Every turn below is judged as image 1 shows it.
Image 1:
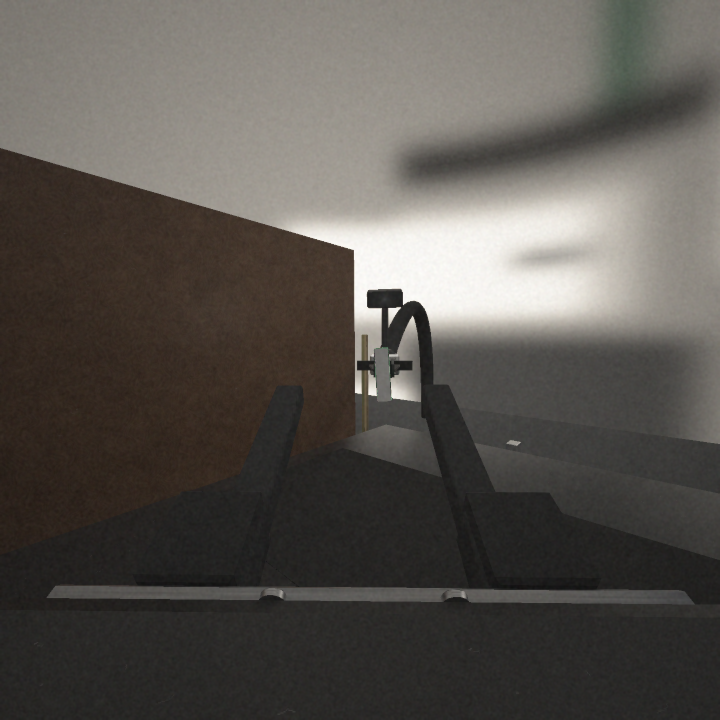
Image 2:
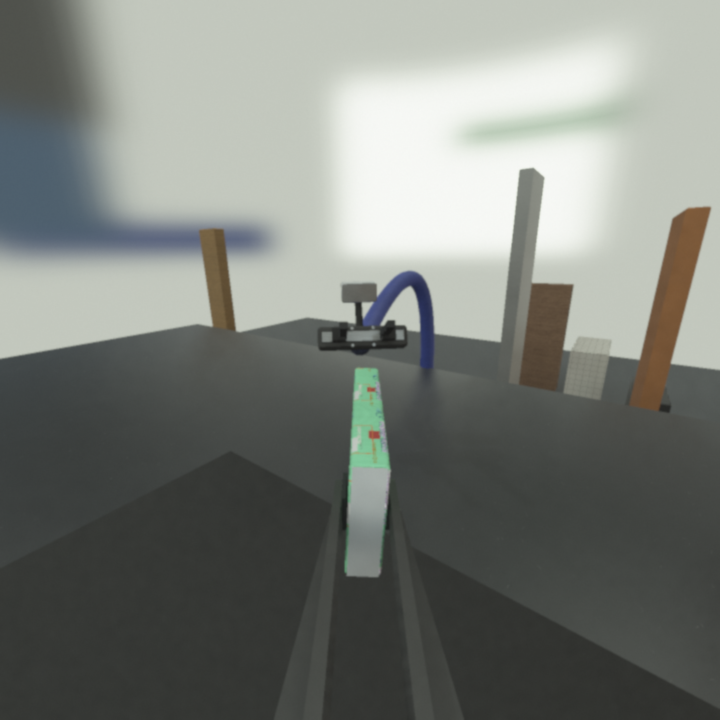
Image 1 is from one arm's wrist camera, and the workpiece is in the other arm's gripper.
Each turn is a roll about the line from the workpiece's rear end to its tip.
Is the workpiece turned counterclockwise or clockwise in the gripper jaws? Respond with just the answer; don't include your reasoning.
Counterclockwise
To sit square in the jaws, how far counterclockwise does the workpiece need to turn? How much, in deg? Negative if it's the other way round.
-4
